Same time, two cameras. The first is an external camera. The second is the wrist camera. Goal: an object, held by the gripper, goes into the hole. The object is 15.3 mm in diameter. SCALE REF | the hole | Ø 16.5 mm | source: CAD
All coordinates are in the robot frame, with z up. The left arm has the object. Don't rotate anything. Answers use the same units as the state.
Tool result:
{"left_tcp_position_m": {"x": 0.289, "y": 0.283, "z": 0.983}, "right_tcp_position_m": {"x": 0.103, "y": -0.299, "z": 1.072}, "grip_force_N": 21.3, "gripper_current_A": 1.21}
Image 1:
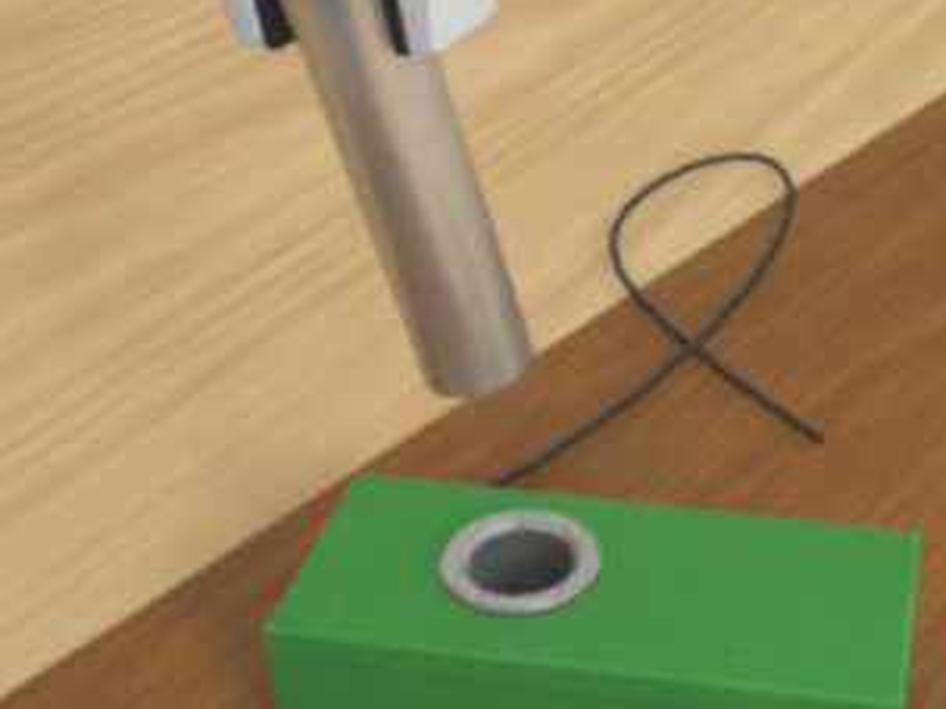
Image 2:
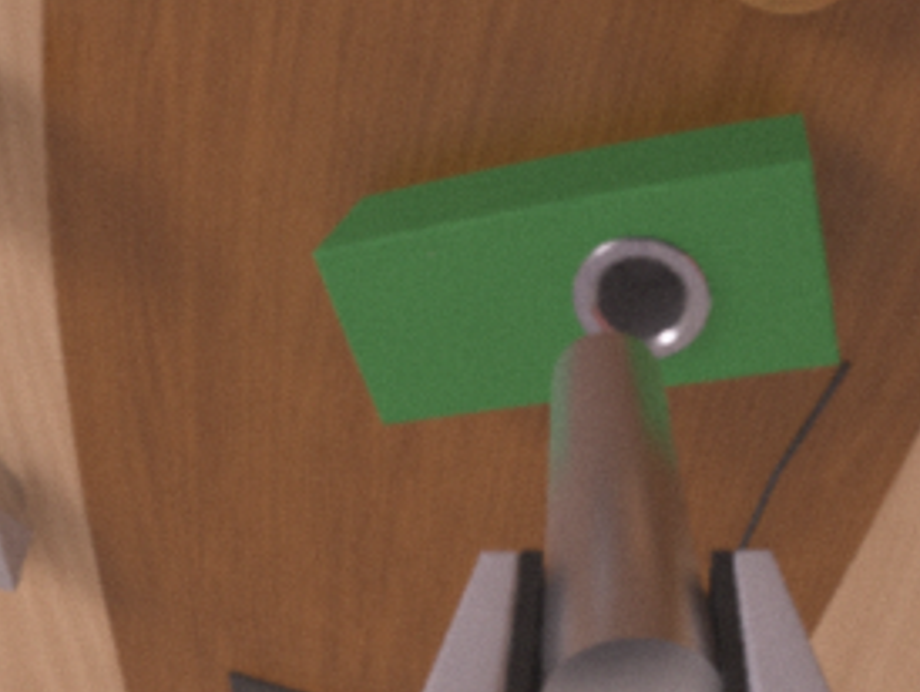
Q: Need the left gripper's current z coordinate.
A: 0.983

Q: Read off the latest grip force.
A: 21.3 N

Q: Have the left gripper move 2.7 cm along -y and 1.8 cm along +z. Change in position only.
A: {"x": 0.000, "y": -0.027, "z": 0.018}
